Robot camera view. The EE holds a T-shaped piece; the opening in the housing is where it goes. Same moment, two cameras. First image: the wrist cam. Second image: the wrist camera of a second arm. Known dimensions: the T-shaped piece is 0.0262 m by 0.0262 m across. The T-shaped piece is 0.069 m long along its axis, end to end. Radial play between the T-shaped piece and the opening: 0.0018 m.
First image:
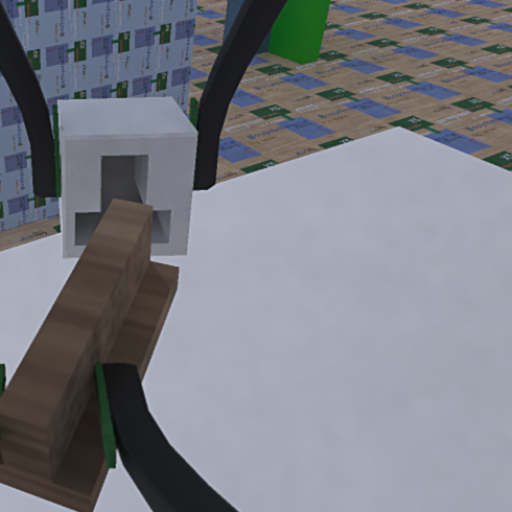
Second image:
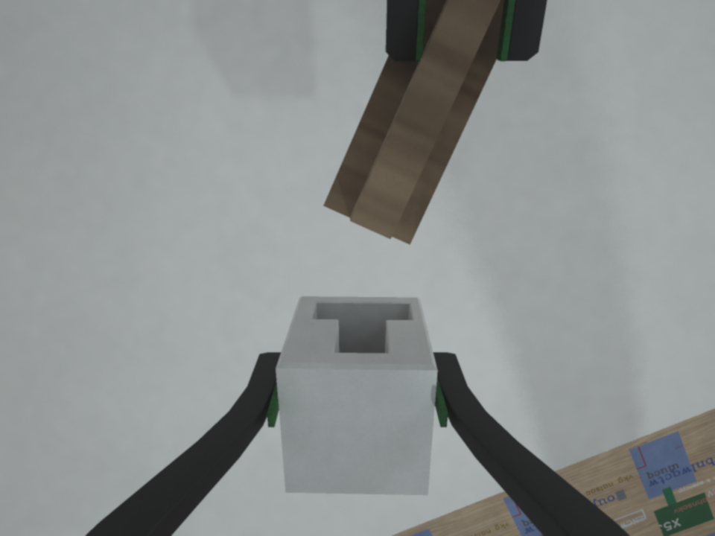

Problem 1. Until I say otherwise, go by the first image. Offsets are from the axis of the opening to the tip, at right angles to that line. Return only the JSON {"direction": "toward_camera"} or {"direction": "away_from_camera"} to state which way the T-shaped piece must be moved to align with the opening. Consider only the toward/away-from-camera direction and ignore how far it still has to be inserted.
{"direction": "away_from_camera"}

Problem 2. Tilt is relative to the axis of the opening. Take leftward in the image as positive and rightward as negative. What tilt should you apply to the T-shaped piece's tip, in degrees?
26.8°

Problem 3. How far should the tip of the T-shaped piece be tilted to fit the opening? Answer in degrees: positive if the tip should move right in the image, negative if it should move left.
-26.8°

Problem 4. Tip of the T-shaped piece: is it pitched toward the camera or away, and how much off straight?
Toward, 6.0°

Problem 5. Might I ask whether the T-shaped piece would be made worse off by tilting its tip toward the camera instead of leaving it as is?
Yes
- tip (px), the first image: [131, 241]
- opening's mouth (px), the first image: [123, 202]
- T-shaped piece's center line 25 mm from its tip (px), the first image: [100, 305]
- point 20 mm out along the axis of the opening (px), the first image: [132, 230]
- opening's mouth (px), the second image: [362, 324]
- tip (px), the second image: [367, 226]
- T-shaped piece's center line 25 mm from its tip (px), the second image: [408, 137]
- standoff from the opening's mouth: 30.0 mm
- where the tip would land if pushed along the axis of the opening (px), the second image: [367, 327]
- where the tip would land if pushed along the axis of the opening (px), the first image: [119, 197]
